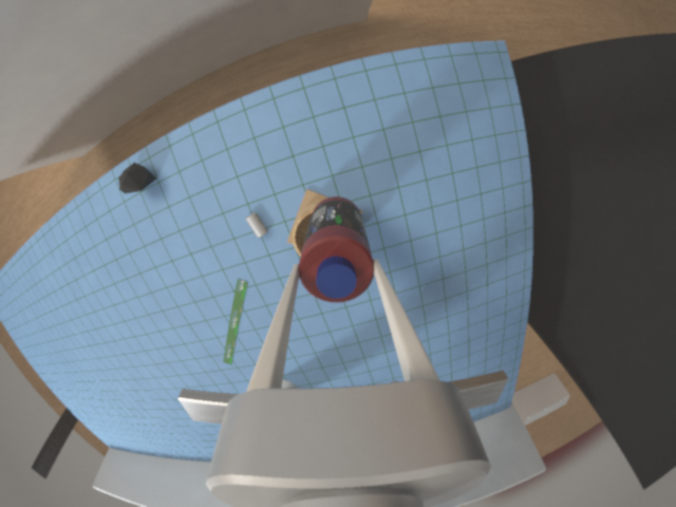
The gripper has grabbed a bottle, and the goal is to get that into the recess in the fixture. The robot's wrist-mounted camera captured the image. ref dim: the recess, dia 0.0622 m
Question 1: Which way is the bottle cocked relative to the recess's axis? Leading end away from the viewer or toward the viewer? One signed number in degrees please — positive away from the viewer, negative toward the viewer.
-1.4

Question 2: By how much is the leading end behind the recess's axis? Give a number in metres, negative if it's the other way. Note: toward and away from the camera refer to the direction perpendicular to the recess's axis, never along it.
-0.021

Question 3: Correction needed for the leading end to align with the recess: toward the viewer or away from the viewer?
Away

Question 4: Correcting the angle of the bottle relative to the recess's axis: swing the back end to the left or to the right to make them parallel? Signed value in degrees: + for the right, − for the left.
1.5

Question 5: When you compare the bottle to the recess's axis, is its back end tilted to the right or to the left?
Left

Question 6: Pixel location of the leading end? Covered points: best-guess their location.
(336, 220)

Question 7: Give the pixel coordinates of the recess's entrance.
(323, 238)

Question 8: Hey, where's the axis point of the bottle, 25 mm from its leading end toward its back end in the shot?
(336, 229)

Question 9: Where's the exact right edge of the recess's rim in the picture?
(352, 237)

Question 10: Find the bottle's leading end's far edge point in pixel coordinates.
(336, 242)

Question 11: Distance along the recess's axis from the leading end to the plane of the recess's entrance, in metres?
Hard to tell at this size: roughly 0.000 to 0.019 m. A closer look would settle it.

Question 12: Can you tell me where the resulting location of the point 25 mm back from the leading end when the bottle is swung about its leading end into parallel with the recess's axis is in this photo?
(337, 228)

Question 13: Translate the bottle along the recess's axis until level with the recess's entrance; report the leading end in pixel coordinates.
(336, 219)

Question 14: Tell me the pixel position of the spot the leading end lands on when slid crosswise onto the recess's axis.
(323, 239)
